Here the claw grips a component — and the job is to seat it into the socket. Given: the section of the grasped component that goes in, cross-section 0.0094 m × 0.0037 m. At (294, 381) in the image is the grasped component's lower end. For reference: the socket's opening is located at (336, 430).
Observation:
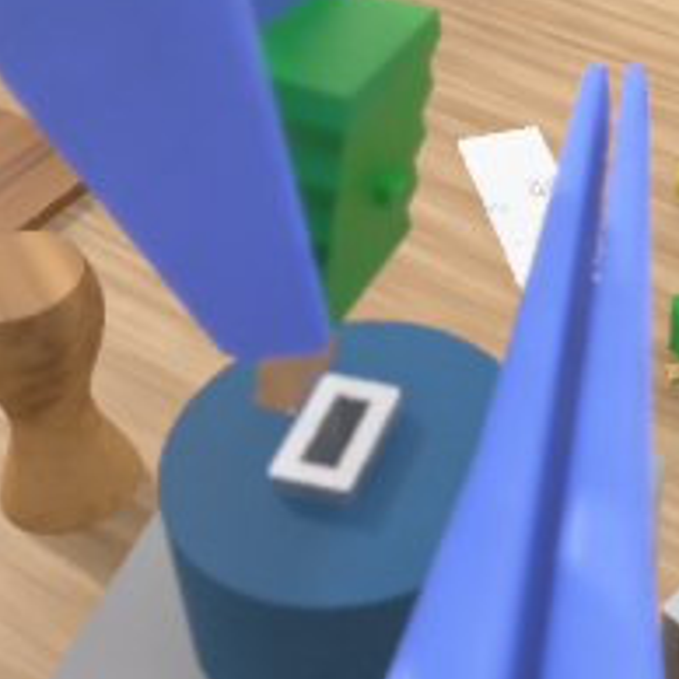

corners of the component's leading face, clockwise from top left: (296, 350), (331, 361), (292, 414), (255, 403)
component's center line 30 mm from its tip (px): (328, 99)
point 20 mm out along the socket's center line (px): (318, 287)
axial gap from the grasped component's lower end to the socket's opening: 15.0 mm
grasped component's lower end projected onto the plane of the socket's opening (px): (310, 487)
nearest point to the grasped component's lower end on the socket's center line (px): (323, 325)
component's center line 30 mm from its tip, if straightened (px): (256, 124)
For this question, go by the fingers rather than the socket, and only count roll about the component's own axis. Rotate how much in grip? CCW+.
+17.3°
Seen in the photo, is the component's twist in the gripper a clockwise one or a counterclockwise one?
It's a clockwise twist.
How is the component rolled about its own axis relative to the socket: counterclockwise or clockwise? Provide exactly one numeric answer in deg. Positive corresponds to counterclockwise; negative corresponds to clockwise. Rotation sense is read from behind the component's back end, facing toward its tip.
0.4
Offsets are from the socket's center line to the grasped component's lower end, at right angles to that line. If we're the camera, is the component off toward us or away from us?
toward us
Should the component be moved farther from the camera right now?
Yes
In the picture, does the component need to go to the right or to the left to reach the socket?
It needs to go to the right.
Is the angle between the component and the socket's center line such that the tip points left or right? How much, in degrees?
left, 11.7°
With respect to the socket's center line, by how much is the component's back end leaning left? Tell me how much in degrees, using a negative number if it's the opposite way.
-11.7
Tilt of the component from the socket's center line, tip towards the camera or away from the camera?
towards
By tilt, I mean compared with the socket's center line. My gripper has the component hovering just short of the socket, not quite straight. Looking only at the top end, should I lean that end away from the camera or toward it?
Toward the camera.
